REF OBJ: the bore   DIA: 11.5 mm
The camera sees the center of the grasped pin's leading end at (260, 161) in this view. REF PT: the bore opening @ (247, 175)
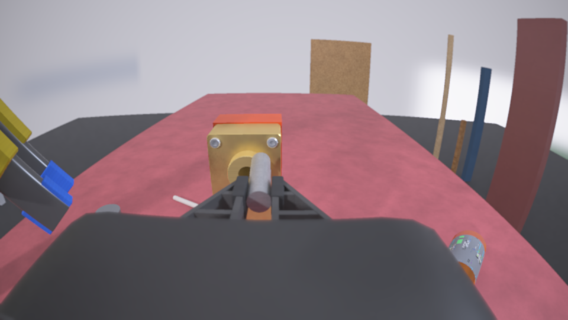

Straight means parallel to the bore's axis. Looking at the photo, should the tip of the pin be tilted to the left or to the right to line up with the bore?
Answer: To the right.

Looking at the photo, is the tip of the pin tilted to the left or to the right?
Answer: To the left.

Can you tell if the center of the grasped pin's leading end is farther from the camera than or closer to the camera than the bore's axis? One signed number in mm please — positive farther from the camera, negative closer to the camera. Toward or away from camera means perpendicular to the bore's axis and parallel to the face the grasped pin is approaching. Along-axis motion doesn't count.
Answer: -13.9

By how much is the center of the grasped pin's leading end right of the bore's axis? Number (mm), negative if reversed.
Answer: 6.6

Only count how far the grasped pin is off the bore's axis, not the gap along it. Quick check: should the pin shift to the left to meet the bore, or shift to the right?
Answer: It should shift to the left.

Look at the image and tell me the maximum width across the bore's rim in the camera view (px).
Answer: 19 px

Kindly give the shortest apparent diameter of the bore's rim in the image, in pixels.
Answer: 17 px

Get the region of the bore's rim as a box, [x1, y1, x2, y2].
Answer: [237, 166, 256, 183]

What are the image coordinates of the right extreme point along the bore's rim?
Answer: (256, 176)

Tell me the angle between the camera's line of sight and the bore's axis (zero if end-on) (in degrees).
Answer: 26 deg

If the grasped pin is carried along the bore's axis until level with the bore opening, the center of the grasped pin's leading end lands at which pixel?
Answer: (261, 156)
